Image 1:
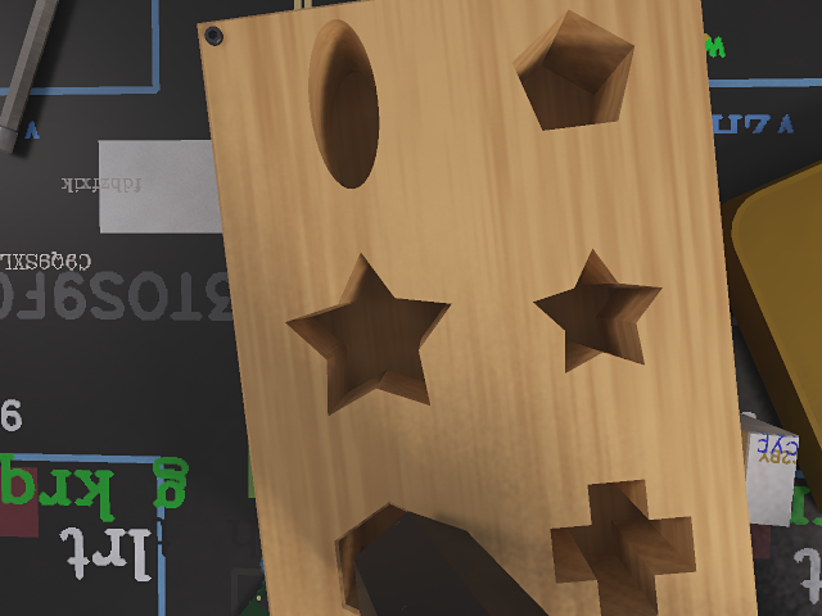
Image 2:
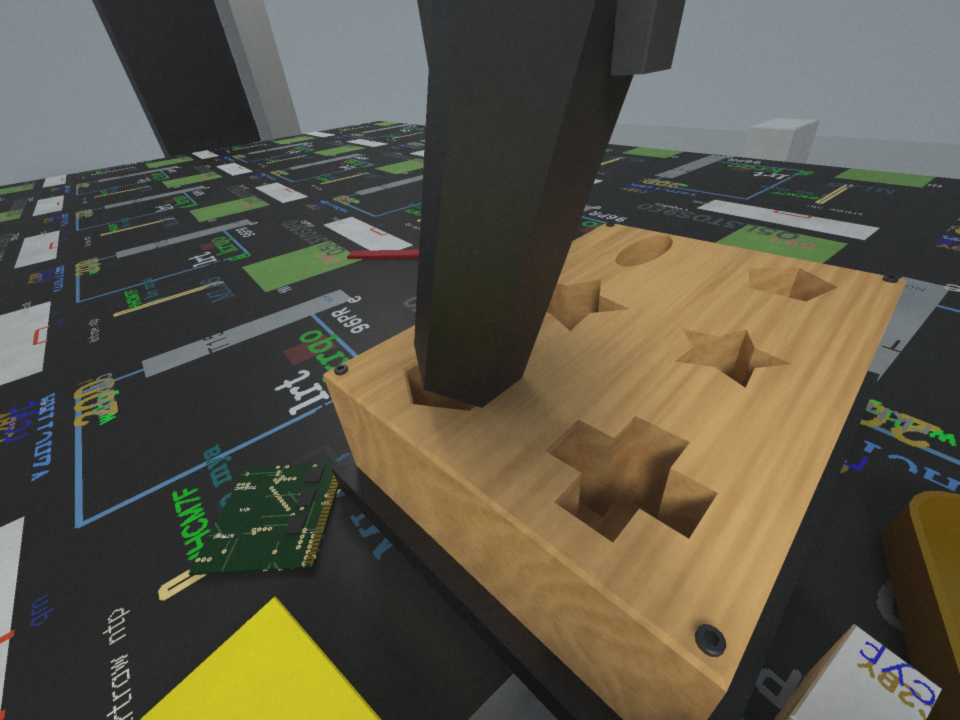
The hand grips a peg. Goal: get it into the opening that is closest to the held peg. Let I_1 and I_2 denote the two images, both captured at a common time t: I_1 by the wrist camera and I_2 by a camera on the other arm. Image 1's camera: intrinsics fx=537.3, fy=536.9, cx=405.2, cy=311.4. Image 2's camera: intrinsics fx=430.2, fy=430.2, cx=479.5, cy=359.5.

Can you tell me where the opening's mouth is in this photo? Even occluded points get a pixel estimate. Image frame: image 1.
x=397, y=569

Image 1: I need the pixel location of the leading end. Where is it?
x=414, y=575

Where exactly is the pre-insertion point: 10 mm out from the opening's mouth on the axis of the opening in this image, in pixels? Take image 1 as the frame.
x=395, y=587

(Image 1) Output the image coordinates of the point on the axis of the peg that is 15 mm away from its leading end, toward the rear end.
x=430, y=602

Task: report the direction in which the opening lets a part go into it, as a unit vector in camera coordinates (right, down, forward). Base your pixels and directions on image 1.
[0.05, -0.04, 1.00]

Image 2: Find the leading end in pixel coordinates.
x=467, y=363

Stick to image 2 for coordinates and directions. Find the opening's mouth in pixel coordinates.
x=455, y=374

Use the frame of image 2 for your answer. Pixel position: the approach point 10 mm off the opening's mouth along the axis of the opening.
x=452, y=352

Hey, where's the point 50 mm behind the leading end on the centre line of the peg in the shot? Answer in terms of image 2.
x=490, y=246

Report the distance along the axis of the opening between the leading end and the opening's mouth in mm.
7 mm

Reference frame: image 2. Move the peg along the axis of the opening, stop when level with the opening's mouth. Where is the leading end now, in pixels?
x=468, y=378

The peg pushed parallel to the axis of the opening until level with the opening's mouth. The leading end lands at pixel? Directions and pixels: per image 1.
x=414, y=563

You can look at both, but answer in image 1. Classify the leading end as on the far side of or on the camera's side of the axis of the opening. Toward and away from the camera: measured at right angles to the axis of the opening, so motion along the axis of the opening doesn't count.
Camera's side

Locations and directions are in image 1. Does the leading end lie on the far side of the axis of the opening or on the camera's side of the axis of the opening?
Camera's side

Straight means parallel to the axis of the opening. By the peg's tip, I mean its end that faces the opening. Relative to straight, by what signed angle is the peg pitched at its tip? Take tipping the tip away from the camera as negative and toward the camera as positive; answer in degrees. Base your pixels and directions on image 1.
-3°

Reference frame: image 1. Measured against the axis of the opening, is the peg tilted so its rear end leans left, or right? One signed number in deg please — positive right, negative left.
19

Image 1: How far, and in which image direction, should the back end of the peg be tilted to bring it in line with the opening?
19° to the left

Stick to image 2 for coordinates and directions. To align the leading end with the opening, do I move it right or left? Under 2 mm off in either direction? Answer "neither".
Left

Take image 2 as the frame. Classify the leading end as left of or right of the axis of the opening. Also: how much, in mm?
Right, 5 mm
